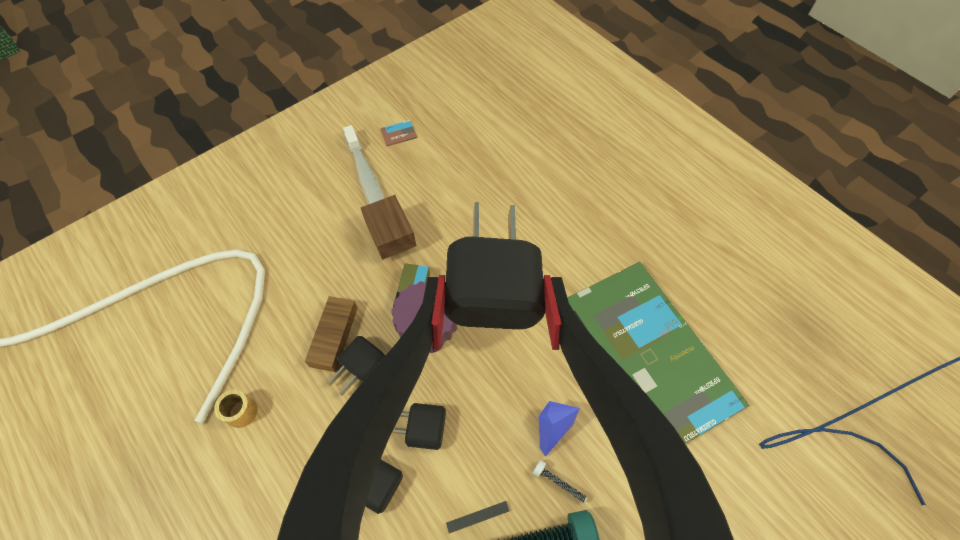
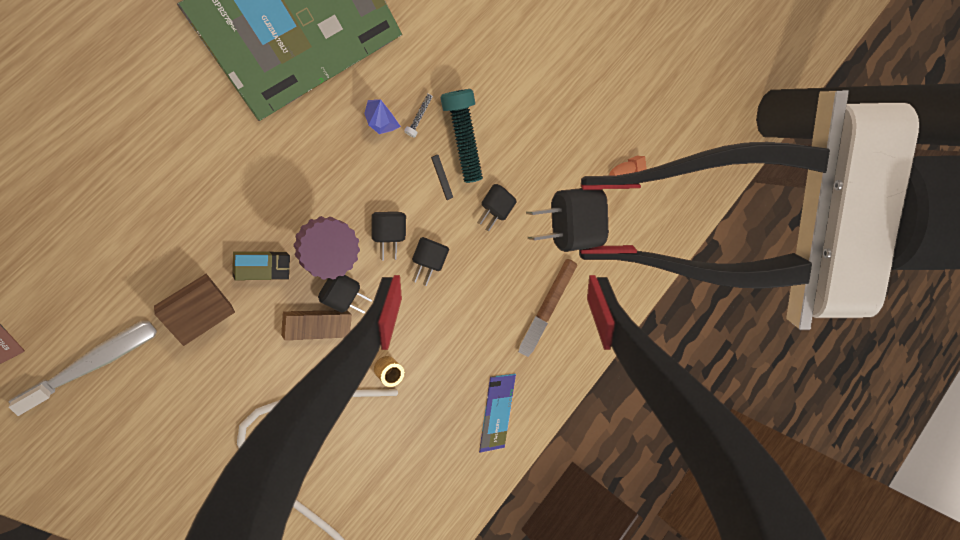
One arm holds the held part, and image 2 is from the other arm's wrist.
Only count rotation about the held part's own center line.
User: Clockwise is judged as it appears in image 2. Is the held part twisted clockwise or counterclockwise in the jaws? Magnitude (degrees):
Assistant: counterclockwise, 7 deg
